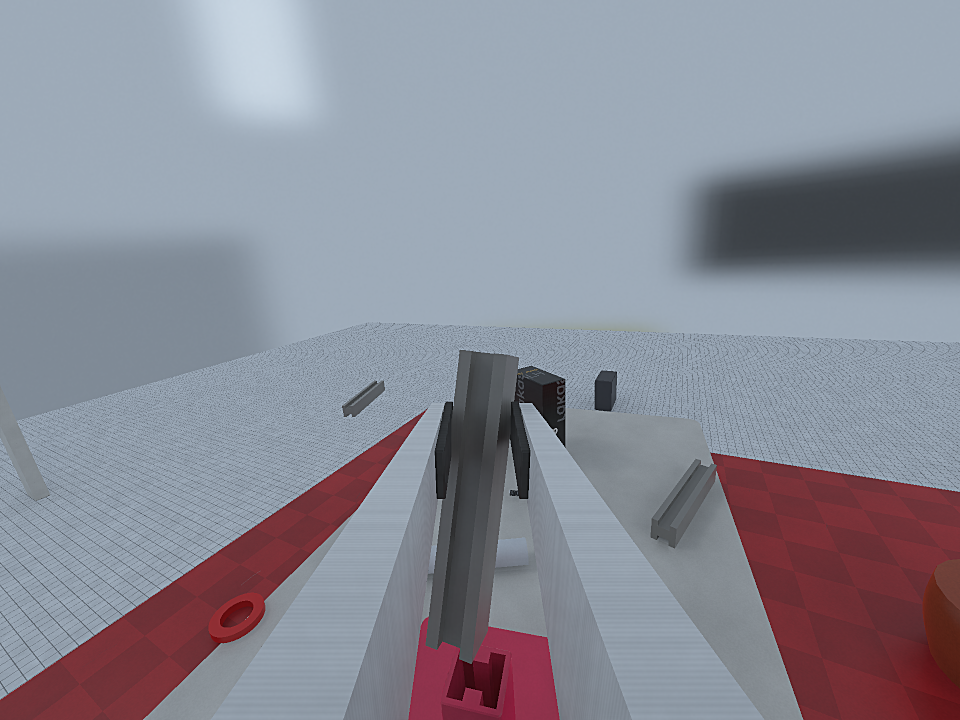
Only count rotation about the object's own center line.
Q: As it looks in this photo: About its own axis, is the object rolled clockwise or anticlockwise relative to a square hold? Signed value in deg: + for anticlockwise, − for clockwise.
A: -20
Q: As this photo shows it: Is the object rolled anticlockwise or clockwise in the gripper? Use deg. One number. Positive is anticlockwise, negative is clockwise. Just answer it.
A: -20
